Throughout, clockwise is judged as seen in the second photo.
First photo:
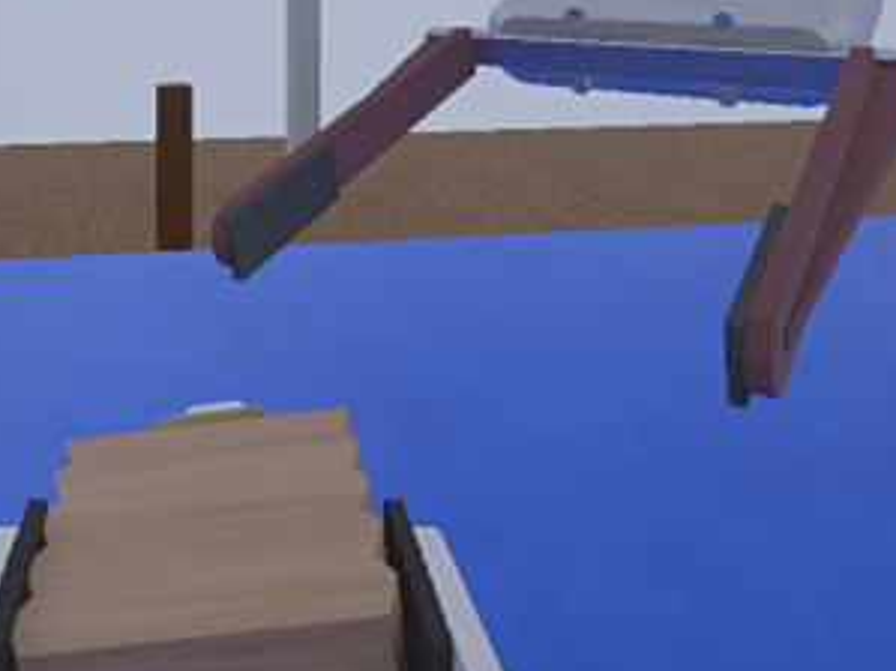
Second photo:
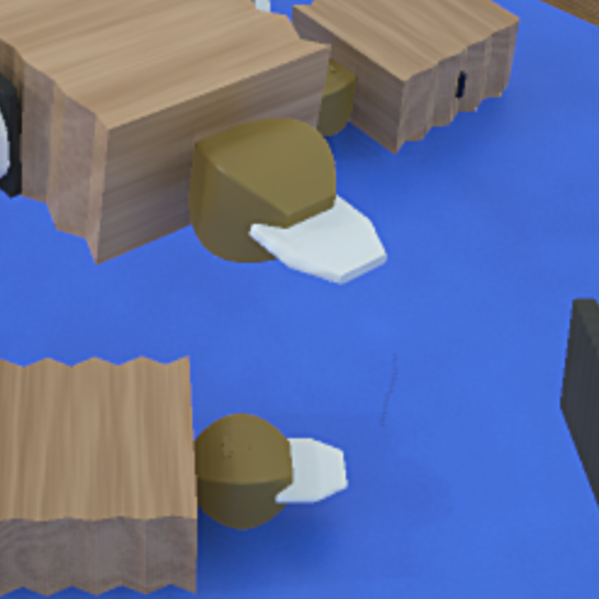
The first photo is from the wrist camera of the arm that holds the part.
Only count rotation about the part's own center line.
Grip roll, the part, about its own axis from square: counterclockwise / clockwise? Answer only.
Clockwise
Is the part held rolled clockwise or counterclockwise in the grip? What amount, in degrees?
6.9° clockwise
